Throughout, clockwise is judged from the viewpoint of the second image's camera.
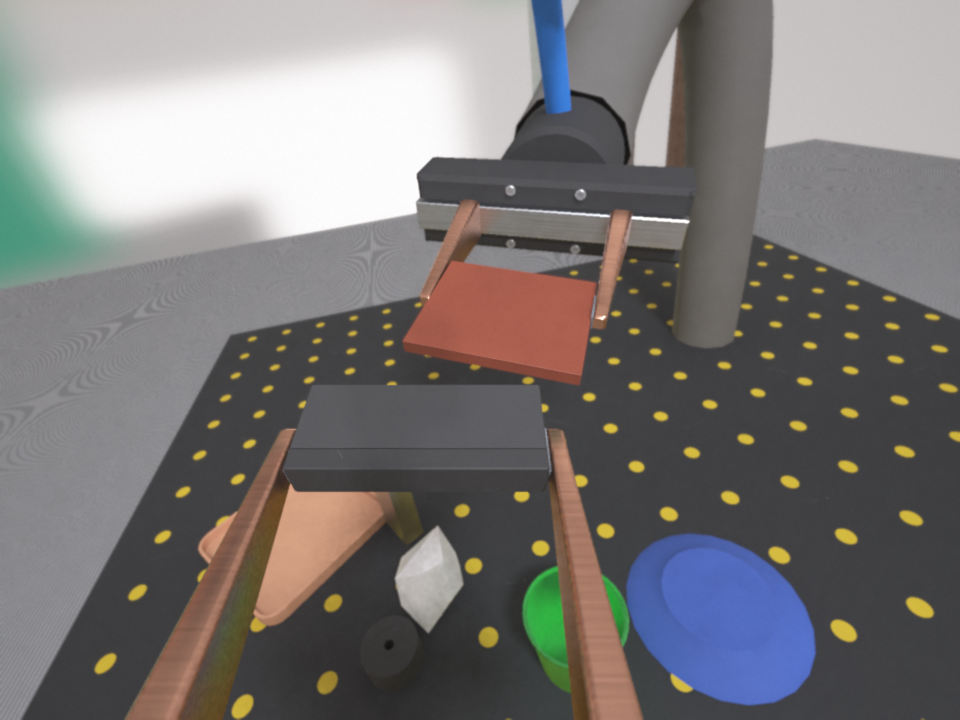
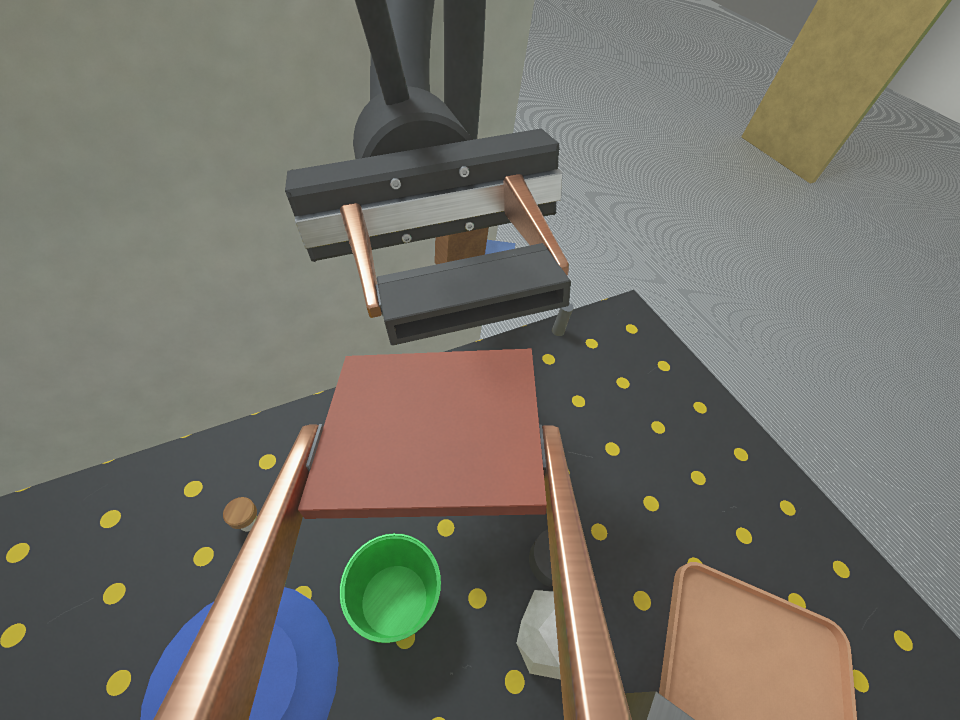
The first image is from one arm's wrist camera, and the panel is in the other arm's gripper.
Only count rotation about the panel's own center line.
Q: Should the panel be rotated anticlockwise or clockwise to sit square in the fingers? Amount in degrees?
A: clockwise, 3°
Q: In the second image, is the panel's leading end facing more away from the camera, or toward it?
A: away
